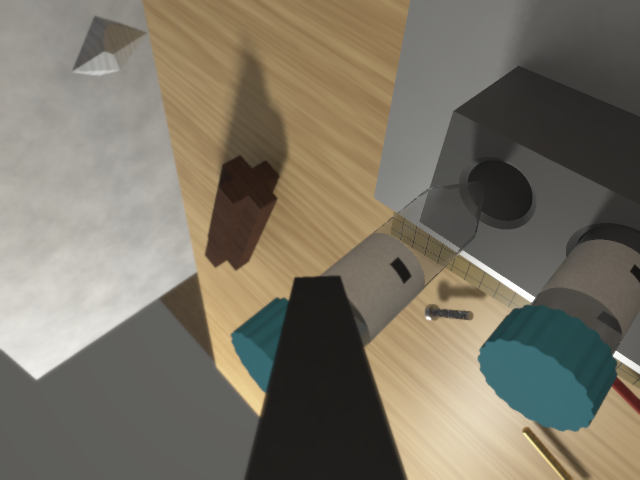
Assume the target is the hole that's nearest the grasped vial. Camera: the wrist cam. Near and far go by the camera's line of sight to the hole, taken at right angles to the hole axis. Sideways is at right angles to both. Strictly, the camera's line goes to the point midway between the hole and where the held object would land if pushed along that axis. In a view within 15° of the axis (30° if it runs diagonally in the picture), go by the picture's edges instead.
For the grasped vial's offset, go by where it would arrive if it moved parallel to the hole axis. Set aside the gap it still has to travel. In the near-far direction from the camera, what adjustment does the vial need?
Move it nearer the camera.
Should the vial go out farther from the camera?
No
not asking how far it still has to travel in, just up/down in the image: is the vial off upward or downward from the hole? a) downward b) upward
b
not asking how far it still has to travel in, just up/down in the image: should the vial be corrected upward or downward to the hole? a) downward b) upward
a
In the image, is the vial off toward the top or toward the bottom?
Top
